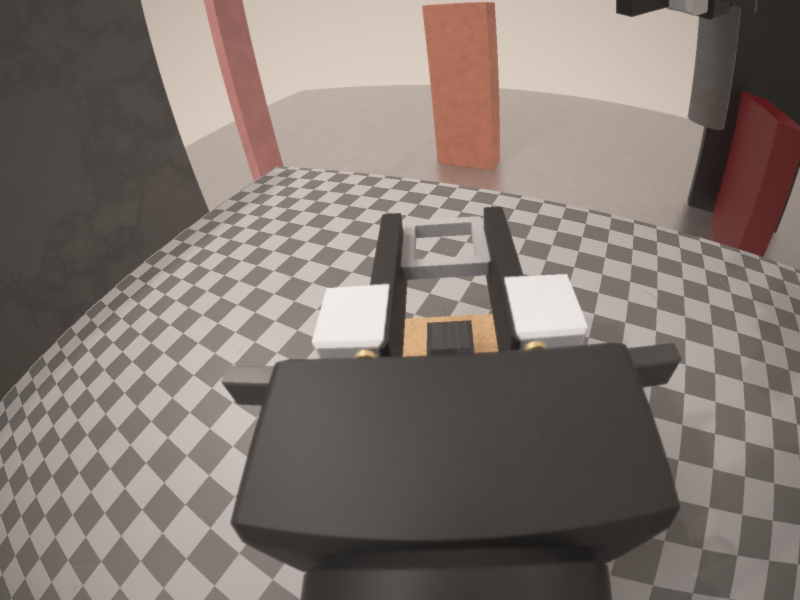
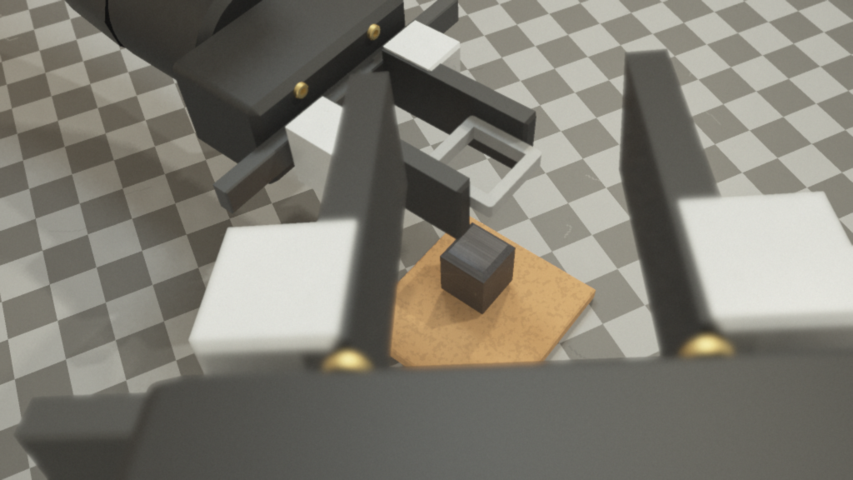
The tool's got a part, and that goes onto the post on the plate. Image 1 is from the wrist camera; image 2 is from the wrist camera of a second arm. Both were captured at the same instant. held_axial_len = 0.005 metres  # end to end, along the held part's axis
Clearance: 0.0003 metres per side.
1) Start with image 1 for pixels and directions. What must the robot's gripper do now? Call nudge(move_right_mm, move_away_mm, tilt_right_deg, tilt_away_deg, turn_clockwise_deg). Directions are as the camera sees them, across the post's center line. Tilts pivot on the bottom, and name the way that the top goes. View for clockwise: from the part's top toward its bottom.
nudge(0.0, -0.1, 0, 0, 0)
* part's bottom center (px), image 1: (445, 252)
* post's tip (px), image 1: (449, 334)
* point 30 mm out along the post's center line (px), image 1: (446, 275)
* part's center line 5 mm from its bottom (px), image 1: (444, 240)
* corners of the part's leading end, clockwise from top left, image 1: (406, 233), (480, 228), (490, 275), (402, 281)
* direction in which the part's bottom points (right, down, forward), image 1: [0.12, 0.74, 0.66]
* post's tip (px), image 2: (477, 248)
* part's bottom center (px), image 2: (480, 170)
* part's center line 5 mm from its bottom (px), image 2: (480, 159)
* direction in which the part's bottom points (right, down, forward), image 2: [0.03, 0.60, 0.80]
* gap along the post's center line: 39.8 mm
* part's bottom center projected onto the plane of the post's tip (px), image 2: (478, 248)
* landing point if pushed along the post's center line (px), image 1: (449, 334)
